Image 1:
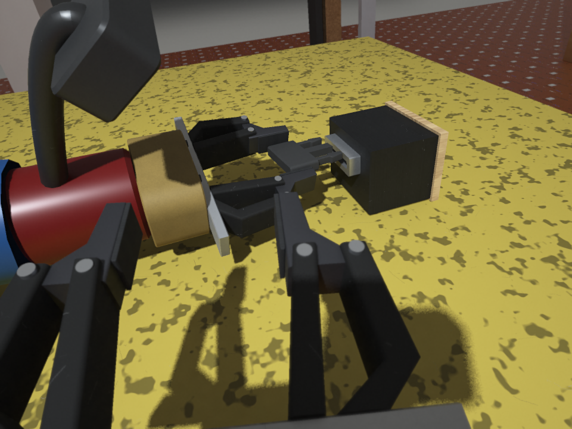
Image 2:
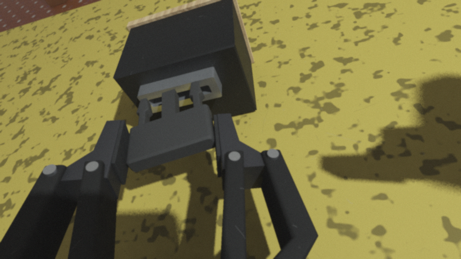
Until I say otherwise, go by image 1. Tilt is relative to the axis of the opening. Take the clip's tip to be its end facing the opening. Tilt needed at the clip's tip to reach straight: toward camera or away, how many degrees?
Toward, 9°
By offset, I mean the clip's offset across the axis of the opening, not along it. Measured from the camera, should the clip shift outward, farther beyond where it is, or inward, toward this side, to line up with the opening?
Outward
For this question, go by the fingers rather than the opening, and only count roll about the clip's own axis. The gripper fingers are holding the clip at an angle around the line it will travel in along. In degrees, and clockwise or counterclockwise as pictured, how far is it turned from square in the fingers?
16 degrees, counterclockwise
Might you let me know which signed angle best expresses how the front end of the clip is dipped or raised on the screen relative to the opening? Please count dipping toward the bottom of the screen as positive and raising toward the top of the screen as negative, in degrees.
-2°
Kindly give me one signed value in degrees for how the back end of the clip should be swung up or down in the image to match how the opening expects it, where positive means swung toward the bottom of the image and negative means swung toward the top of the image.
-2°
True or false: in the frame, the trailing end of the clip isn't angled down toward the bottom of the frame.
False
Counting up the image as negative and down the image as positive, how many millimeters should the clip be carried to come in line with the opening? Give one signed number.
+7 mm
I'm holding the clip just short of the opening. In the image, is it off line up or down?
up
